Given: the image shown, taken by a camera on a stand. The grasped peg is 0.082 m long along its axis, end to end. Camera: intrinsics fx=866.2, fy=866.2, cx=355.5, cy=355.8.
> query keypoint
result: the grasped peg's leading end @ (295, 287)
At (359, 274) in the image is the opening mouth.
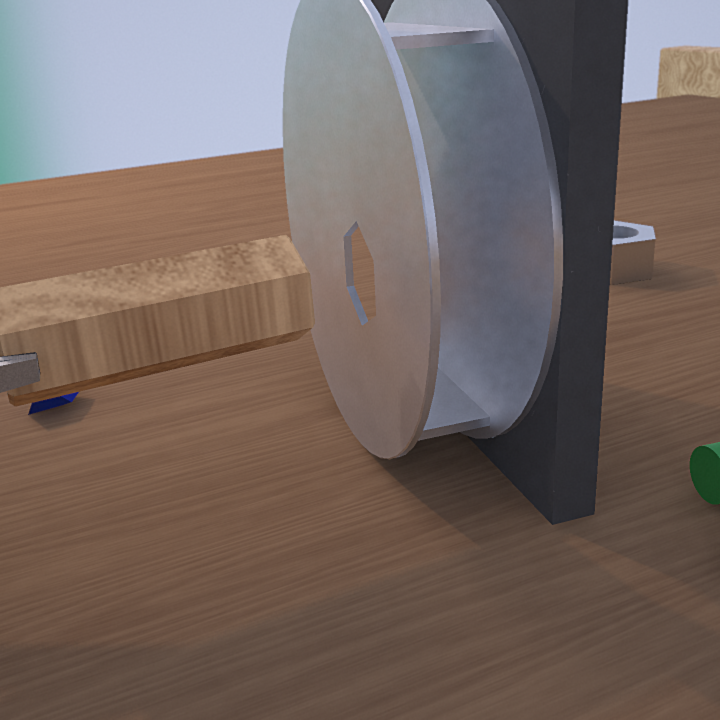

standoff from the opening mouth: 19 mm
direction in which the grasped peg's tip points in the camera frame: [0.90, -0.22, 0.38]
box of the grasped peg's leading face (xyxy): [277, 240, 314, 333]

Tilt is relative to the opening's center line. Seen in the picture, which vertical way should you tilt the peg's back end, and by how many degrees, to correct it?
Up, 3°

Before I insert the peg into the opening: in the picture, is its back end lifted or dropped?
Dropped
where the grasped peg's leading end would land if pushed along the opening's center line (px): (358, 278)

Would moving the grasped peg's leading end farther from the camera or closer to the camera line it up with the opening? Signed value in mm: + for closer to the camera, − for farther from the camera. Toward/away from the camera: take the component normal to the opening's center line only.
1
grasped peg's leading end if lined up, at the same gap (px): (295, 284)

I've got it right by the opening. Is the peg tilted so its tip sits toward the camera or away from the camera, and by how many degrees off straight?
Tip away from the camera, 7°
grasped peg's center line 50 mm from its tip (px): (122, 324)

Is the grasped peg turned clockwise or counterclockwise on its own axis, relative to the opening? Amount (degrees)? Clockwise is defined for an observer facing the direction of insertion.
counterclockwise, 2°
